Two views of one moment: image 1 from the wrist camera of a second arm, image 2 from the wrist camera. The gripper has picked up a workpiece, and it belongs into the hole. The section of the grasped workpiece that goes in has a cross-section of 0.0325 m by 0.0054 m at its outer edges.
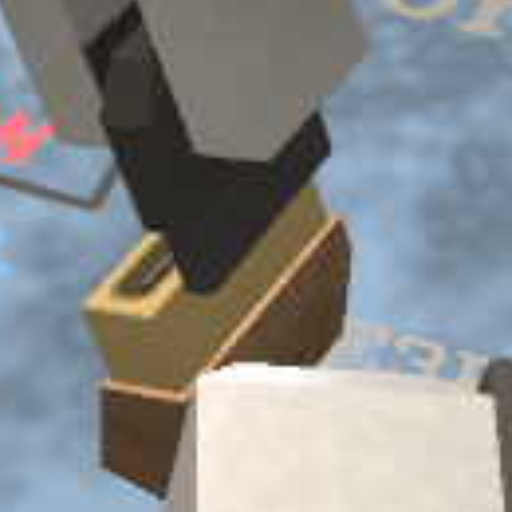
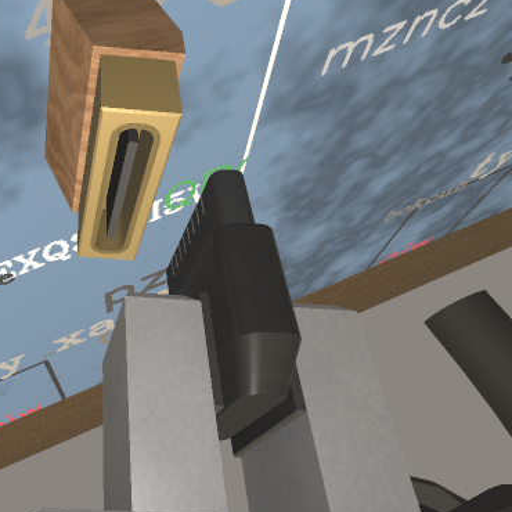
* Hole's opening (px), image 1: [193, 223]
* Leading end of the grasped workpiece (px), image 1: [261, 217]
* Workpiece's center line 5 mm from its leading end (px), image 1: [250, 188]
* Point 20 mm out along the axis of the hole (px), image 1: [146, 104]
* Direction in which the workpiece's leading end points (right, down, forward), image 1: [0.33, 0.77, 0.55]
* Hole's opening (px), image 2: [120, 198]
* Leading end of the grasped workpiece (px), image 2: [199, 229]
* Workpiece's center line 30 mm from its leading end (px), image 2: [227, 391]
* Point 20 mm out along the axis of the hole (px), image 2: [124, 293]
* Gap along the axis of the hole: 4.2 mm
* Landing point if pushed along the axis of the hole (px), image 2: [196, 211]
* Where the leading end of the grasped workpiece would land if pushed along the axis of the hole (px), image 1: [270, 242]
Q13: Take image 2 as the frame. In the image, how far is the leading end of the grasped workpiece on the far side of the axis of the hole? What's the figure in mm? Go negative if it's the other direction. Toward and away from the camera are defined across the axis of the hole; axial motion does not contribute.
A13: +5.9
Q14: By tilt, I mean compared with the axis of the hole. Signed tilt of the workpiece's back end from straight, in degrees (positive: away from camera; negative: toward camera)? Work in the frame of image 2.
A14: +2°
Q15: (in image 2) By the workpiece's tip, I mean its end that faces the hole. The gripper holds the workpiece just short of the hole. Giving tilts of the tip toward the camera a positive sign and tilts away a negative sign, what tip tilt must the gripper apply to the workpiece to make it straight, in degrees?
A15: -2°
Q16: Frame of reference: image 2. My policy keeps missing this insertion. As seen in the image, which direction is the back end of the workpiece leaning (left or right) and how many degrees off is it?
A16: Right, 2 degrees
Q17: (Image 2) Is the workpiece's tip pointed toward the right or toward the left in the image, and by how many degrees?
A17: Toward the left, 2°
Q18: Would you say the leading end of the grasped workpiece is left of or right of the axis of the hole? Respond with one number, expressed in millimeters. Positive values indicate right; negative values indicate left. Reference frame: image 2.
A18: +13.5
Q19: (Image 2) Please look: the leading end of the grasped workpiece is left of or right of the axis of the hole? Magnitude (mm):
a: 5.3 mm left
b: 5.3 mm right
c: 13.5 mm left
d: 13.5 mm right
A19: d
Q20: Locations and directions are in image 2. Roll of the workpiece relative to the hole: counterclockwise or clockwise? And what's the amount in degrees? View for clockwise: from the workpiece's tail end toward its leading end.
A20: 0 deg
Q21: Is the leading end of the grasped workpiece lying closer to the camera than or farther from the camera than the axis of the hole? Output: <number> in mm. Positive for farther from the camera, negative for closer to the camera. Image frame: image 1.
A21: -11.8
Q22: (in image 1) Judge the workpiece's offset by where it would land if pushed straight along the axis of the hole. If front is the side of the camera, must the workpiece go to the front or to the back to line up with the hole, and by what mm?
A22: To the back, 11.8 mm.
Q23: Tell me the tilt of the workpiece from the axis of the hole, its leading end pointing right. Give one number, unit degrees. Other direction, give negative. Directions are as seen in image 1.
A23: 0
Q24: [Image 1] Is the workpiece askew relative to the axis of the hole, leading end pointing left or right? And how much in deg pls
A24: 0 deg
